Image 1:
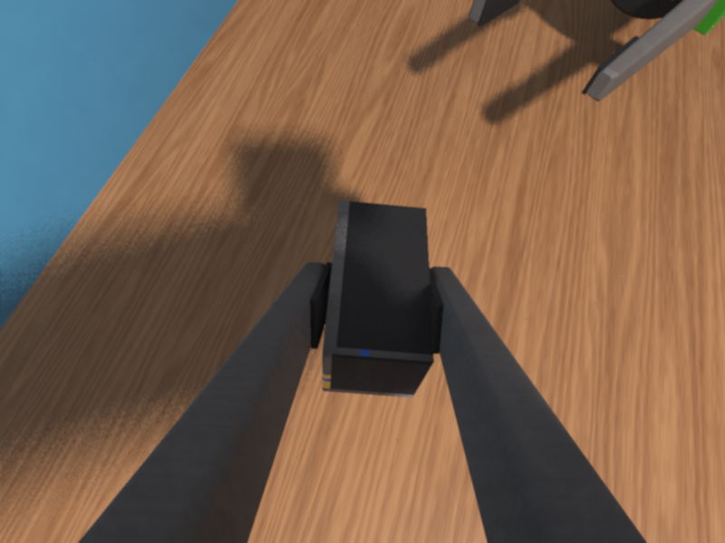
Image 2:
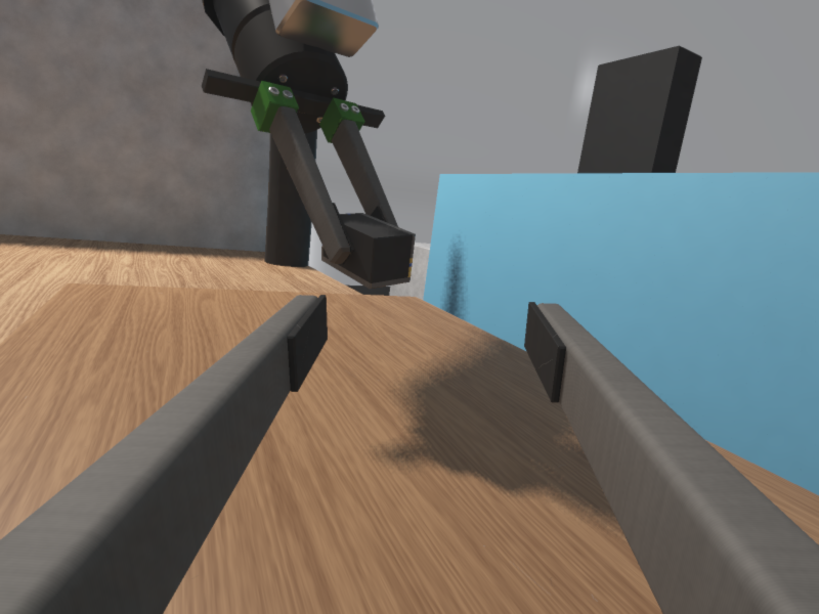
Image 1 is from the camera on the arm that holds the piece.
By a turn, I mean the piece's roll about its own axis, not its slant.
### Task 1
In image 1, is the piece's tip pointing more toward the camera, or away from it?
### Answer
away
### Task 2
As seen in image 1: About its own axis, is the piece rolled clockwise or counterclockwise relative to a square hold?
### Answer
clockwise
